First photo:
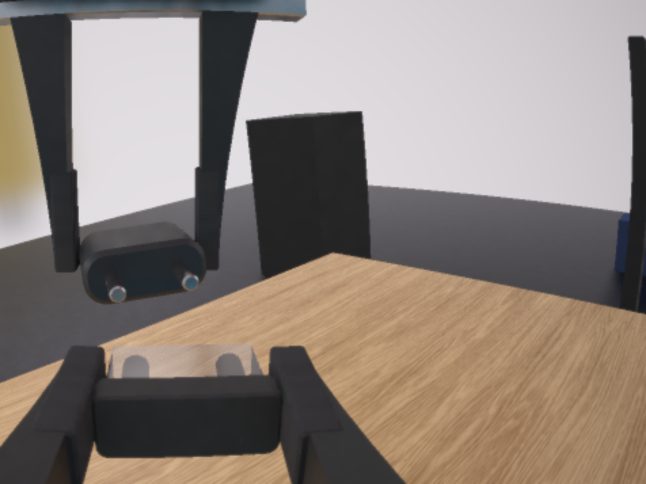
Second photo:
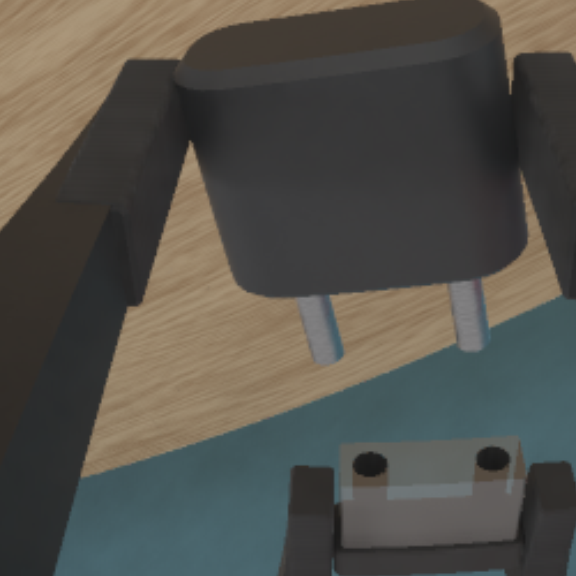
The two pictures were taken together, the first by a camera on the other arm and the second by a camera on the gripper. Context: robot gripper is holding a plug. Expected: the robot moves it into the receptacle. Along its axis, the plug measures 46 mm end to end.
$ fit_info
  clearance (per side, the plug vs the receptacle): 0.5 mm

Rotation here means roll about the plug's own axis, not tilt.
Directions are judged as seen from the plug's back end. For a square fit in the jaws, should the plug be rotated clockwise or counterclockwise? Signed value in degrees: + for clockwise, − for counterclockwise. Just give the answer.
-6

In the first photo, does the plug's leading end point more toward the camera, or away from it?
toward
